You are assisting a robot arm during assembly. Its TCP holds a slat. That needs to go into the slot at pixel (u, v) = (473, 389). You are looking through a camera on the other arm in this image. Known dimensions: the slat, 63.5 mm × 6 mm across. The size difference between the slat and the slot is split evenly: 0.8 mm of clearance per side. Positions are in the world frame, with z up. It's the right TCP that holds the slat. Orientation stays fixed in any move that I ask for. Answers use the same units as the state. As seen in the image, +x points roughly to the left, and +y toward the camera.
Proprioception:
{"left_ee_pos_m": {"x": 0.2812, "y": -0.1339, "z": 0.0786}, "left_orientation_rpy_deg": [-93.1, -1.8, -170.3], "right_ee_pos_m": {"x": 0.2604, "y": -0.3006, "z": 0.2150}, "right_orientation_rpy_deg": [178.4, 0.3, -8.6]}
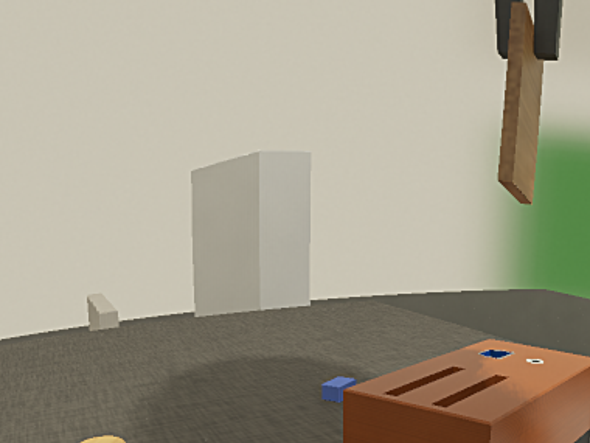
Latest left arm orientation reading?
[-93.1, -1.8, -170.3]
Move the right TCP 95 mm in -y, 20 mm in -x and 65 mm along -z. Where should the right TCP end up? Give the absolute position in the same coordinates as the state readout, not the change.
{"x": 0.2404, "y": -0.3956, "z": 0.1500}
